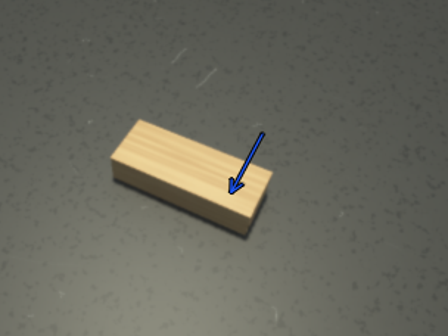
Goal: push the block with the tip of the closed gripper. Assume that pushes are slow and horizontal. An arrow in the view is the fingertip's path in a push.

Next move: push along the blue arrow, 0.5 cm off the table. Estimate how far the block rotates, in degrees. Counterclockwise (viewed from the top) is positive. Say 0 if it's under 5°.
-39
